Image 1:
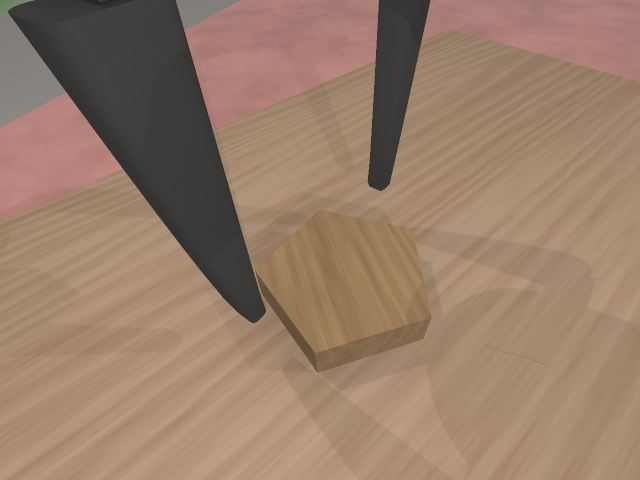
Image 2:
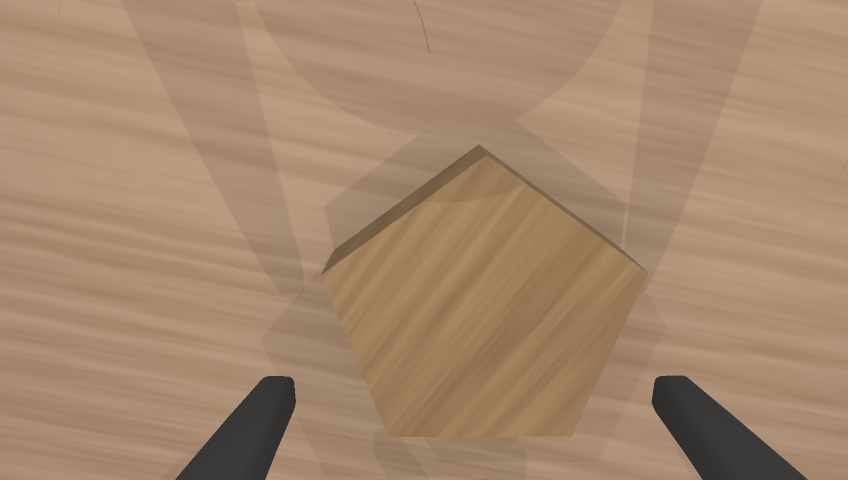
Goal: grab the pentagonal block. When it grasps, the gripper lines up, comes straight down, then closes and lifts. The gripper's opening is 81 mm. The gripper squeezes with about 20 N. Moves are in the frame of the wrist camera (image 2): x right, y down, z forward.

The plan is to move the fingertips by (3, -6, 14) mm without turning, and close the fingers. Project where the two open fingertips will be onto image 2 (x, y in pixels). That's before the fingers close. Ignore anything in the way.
(318, 351) and (639, 350)

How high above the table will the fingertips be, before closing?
12 mm

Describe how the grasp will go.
It's held firmly, and lifts cleanly.
